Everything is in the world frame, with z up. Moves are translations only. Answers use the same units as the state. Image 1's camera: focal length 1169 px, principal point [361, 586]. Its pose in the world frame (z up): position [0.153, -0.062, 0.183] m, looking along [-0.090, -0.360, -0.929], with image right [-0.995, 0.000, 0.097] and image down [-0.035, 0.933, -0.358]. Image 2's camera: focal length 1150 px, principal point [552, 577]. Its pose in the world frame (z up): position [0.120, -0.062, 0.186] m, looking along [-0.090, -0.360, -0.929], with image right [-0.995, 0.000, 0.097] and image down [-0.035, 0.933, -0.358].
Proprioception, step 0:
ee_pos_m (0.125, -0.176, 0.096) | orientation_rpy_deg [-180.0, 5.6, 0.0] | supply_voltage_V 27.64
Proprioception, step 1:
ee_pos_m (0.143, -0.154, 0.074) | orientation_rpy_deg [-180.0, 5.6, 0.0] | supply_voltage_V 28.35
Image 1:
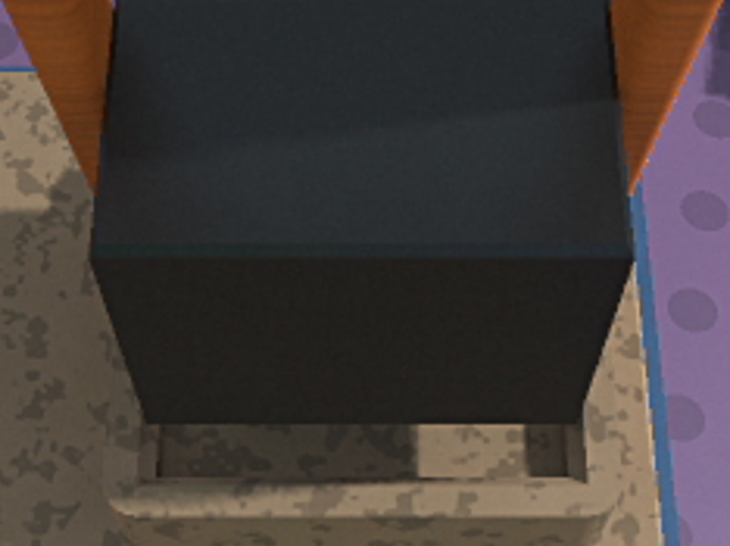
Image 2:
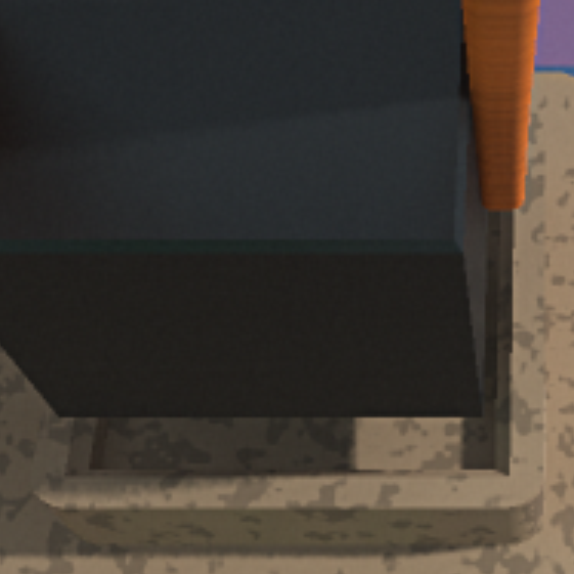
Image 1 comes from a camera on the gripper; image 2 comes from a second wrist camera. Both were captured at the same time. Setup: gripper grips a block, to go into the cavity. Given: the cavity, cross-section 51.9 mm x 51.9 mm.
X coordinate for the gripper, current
0.143 m
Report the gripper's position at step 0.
(0.125, -0.176, 0.096)
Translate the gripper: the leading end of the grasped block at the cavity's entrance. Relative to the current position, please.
(-0.001, 0.000, -0.009)
